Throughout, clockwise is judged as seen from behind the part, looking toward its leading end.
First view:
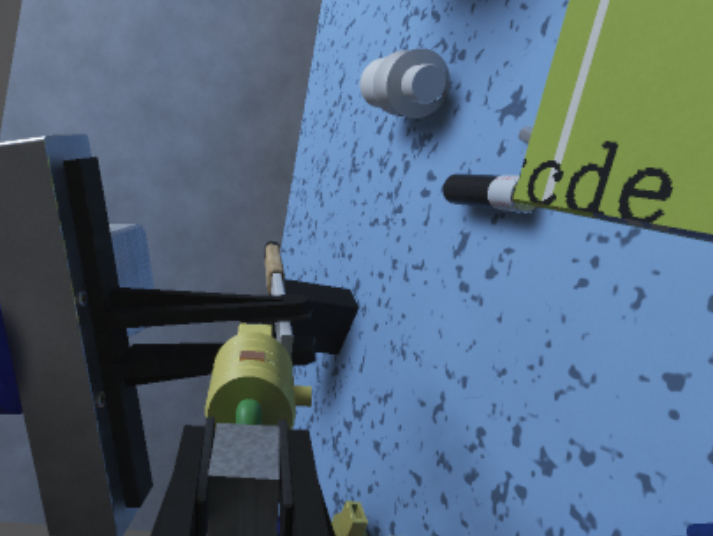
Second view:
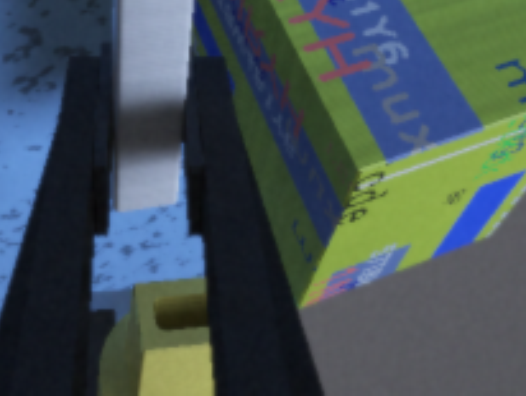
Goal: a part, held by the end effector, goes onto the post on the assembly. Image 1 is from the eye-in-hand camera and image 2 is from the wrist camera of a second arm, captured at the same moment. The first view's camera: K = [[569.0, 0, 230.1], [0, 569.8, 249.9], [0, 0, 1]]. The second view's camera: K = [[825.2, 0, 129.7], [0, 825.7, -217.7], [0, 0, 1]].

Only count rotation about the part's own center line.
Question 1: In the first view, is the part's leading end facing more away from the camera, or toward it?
away
